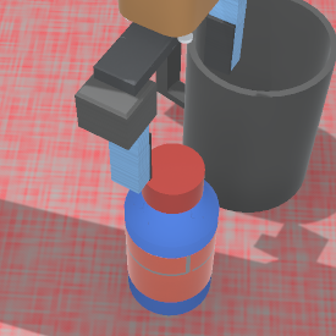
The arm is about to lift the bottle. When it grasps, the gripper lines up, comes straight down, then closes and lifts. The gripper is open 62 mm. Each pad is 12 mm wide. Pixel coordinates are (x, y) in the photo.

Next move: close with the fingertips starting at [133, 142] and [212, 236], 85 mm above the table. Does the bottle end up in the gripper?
Yes
